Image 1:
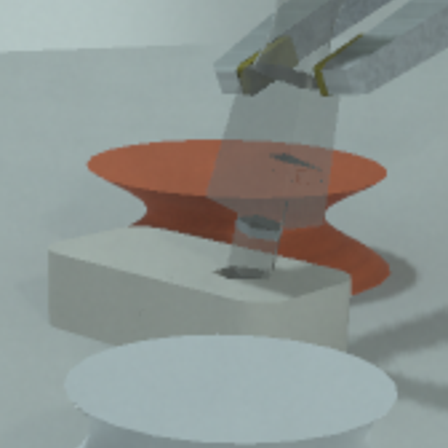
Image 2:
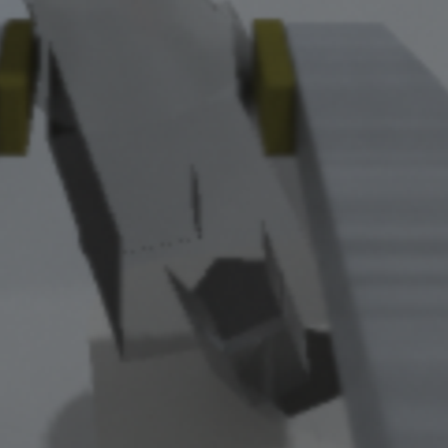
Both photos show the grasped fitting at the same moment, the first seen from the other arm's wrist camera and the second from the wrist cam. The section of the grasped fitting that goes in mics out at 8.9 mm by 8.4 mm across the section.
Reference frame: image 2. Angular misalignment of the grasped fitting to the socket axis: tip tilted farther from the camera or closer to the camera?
Farther

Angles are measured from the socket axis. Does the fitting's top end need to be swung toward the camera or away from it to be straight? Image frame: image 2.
The top end needs to be swung away from the camera.

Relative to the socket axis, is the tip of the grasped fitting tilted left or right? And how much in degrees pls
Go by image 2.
Right, 10°

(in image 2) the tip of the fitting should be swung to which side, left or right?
left

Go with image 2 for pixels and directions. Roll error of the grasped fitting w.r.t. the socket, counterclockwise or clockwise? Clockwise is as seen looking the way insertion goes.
Clockwise

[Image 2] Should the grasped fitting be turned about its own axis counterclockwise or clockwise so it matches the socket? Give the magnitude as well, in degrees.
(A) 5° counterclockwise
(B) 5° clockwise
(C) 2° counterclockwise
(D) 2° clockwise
A

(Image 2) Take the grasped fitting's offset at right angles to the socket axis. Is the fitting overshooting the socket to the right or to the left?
left

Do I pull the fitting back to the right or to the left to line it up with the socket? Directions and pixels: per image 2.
right

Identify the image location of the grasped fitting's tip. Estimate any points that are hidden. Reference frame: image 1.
(251, 271)

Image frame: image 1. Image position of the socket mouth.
(239, 272)

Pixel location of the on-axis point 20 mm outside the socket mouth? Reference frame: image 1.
(243, 167)

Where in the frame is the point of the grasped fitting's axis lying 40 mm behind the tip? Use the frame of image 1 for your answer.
(295, 60)

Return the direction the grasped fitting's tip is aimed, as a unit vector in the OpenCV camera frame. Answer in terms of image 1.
[-0.19, 0.91, 0.38]

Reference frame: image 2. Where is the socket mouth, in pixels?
(299, 367)

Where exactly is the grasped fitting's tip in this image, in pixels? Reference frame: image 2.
(264, 364)

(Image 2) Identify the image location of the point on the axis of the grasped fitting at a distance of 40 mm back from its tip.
(127, 39)

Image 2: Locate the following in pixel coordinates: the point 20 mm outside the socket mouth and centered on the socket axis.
(279, 199)

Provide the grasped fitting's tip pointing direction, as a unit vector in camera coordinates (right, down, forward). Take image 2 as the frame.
[0.32, 0.76, 0.56]

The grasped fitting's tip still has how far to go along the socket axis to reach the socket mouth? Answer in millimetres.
0.9 mm

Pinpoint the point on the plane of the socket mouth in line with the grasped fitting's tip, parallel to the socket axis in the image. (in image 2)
(265, 371)

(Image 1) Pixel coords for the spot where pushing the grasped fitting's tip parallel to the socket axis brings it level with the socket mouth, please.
(251, 275)
